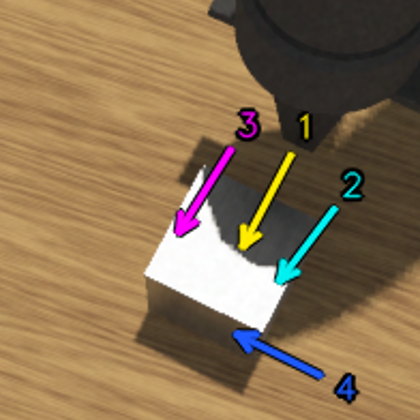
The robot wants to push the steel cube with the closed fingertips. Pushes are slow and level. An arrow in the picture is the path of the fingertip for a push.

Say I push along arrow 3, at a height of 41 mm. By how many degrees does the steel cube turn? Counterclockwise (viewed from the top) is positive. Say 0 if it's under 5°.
31
